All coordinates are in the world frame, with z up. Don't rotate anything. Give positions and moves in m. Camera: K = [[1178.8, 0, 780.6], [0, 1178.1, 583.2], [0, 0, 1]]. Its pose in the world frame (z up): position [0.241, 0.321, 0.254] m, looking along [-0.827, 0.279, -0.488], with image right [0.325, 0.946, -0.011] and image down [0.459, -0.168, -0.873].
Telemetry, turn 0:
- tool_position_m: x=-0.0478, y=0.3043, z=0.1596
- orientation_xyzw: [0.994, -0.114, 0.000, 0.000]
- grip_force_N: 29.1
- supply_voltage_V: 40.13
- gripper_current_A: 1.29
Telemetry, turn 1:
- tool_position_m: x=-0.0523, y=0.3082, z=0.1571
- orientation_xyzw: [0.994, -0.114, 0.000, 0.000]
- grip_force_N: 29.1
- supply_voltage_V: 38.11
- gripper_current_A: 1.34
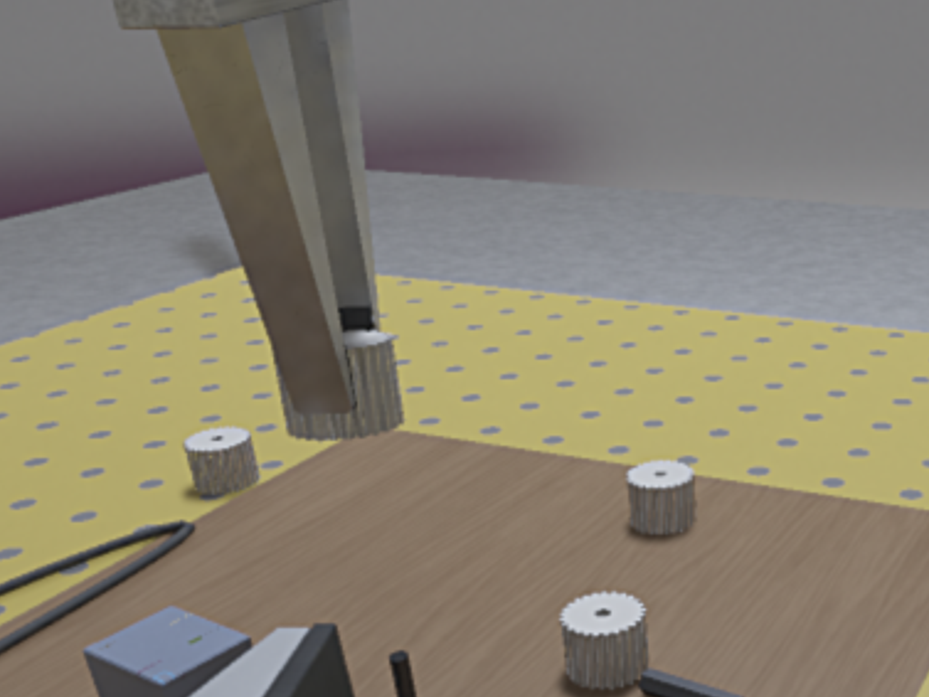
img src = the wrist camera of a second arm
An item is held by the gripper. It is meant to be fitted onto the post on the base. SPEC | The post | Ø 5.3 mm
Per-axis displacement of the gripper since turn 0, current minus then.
x=-0.0045, y=0.0039, z=-0.0025
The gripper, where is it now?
x=-0.0523, y=0.3082, z=0.1571
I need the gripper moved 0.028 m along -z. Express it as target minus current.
x=0.0000, y=0.0000, z=-0.0280
